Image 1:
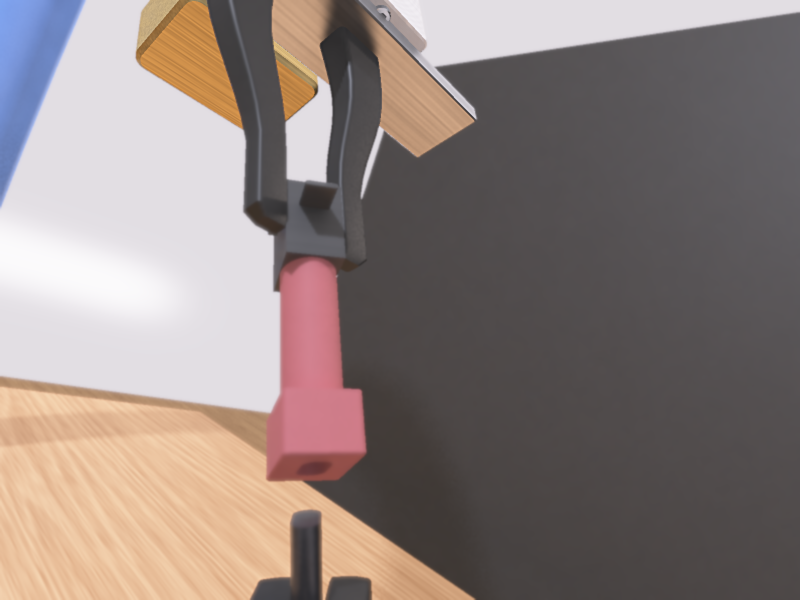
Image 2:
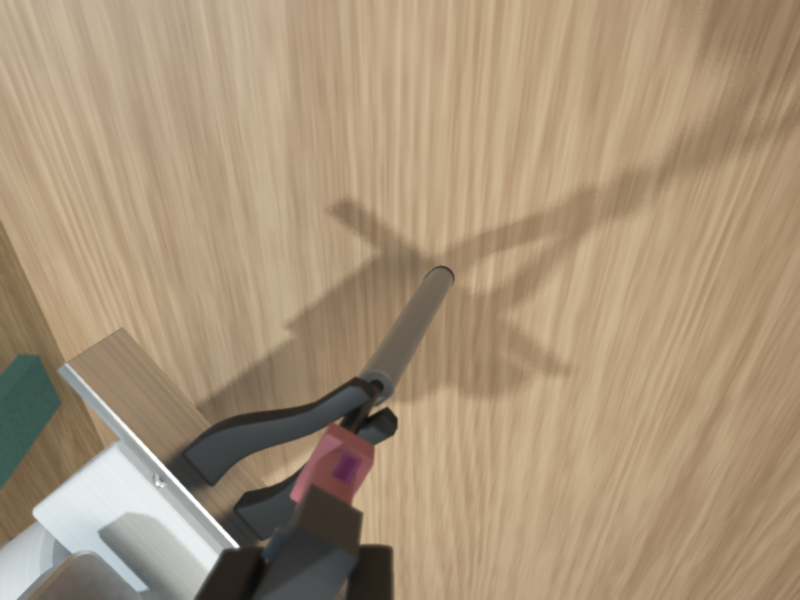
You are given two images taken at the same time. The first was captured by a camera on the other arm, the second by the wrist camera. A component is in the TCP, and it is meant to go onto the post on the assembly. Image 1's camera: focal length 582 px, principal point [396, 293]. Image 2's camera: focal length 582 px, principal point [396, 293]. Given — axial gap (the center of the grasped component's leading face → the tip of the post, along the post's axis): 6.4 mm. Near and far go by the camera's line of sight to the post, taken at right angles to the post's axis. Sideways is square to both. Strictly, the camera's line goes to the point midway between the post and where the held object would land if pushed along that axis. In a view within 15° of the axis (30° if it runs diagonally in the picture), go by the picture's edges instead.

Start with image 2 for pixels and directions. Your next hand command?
Tilt the component's rear end 5.0 degrees left and 25.0 degrees away from the camera, pivoting on its leading end. Twist it 15.9 degrees clockwise, as seen from its rear end. Shift the component 2 mm left and 2 mm away from the camera. Then slide it straight on.
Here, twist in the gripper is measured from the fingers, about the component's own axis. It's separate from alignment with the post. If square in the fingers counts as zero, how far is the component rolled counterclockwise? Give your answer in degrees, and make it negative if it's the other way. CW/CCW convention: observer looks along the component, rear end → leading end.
-31.4
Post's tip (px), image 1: [306, 518]
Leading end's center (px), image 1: [313, 468]
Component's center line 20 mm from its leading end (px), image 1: [310, 347]
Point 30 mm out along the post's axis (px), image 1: [303, 311]
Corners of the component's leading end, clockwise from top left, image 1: [283, 454], [367, 453], [339, 480], [265, 482]
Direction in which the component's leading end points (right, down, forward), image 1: [0.10, 0.87, -0.49]
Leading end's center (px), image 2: [336, 463]
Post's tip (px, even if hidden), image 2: [336, 448]
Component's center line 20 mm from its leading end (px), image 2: [326, 498]
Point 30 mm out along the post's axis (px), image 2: [279, 541]
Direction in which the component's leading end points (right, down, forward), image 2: [-0.01, -0.05, 1.00]
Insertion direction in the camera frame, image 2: [0.27, -0.37, 0.89]
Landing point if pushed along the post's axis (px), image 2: [346, 446]
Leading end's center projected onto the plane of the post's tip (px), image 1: [314, 512]
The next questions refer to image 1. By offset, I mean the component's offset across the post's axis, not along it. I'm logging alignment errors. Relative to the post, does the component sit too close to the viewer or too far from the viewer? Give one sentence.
It sits too far from the viewer.
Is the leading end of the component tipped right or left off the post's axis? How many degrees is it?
0.7 degrees right
